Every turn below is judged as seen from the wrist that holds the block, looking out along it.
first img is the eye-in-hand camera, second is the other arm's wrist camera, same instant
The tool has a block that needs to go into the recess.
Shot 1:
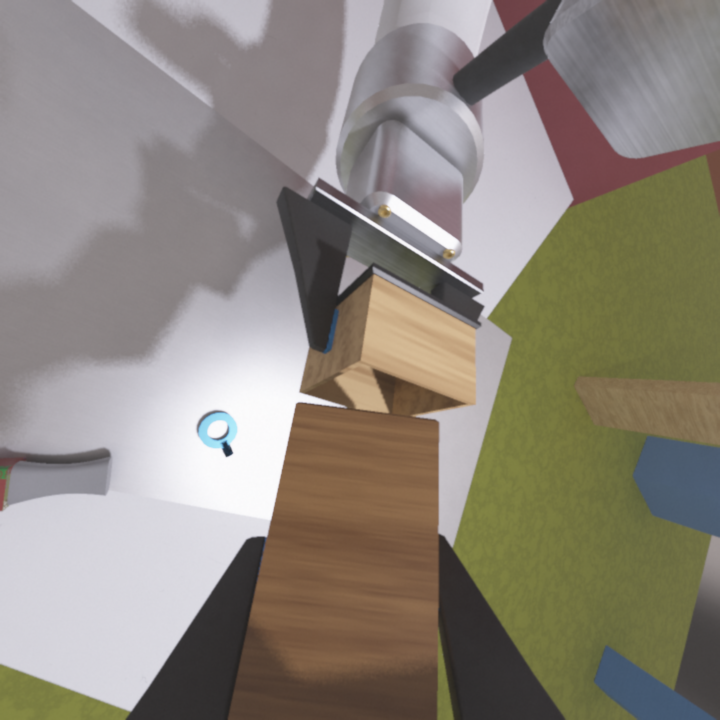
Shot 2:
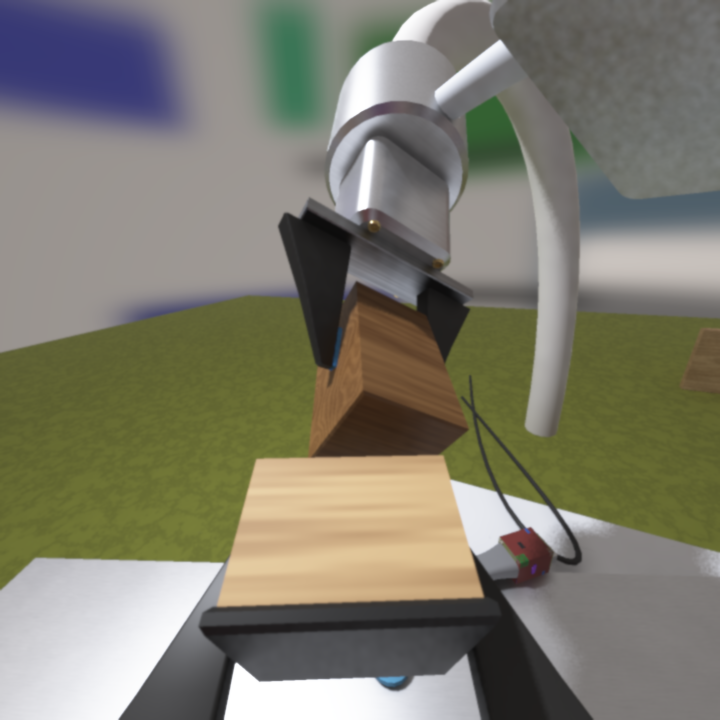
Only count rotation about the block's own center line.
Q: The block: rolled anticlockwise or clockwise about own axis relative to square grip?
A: Clockwise
